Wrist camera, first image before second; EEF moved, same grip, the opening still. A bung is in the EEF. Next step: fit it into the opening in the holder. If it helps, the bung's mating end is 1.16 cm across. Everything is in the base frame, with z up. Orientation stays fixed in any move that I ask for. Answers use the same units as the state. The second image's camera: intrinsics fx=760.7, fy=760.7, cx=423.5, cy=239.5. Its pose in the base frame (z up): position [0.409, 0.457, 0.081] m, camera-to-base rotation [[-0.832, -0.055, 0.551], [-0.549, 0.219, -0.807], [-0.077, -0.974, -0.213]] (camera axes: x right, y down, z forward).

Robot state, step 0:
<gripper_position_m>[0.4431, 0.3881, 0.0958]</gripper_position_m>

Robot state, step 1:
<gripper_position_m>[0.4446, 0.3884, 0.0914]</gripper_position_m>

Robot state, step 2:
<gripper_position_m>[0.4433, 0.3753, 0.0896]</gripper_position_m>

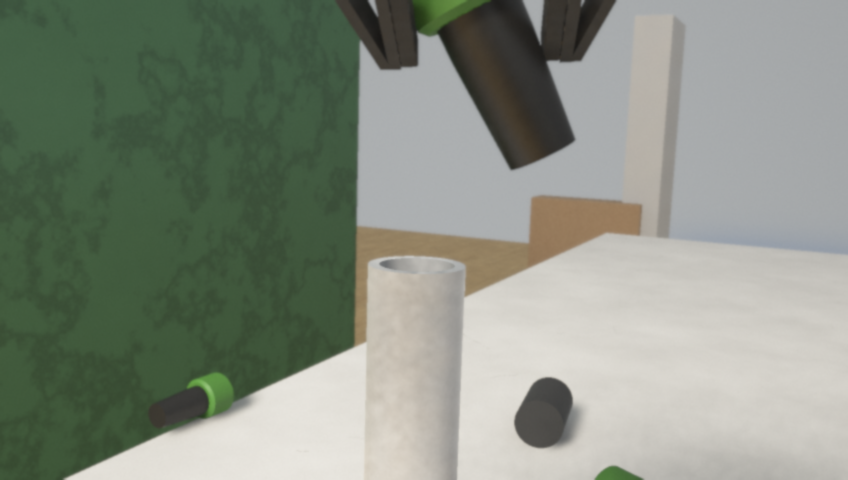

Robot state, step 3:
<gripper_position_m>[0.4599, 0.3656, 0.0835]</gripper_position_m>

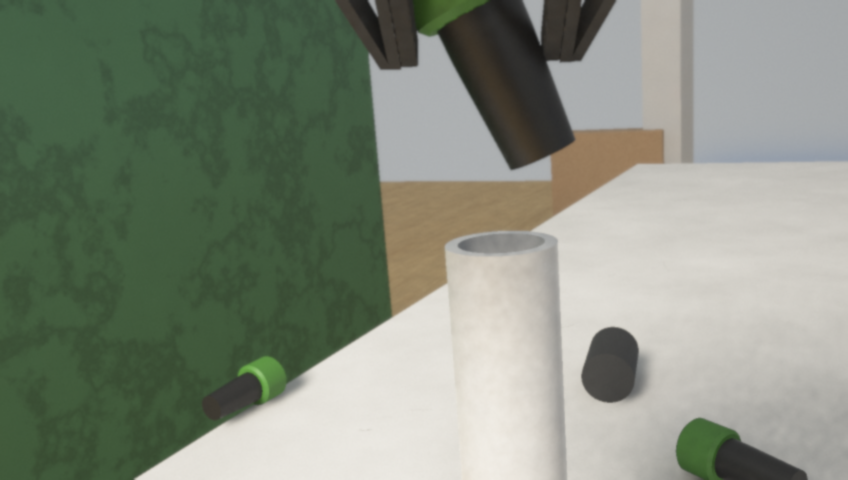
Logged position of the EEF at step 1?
[0.4446, 0.3884, 0.0914]

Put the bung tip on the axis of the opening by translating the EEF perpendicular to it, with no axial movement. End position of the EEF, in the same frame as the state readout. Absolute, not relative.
[0.4650, 0.3693, 0.0835]
